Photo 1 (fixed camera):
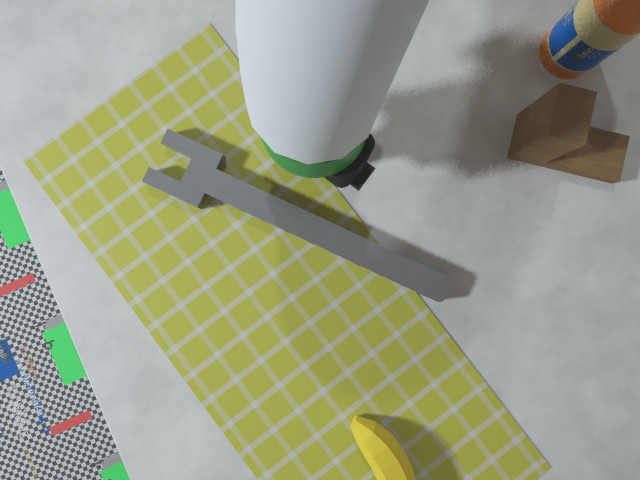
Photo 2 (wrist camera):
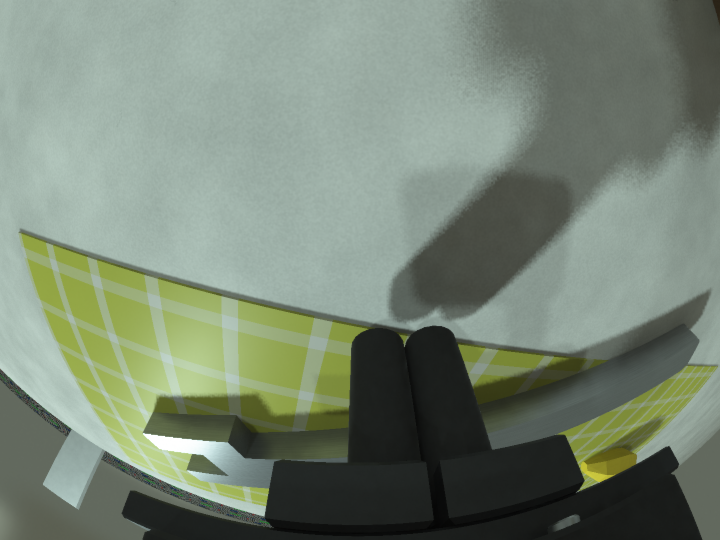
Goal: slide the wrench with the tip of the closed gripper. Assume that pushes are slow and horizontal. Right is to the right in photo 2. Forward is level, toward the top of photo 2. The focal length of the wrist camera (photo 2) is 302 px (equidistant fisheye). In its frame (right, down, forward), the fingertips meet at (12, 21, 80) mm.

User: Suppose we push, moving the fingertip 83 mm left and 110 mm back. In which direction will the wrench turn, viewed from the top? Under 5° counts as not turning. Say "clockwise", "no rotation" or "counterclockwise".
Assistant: counterclockwise
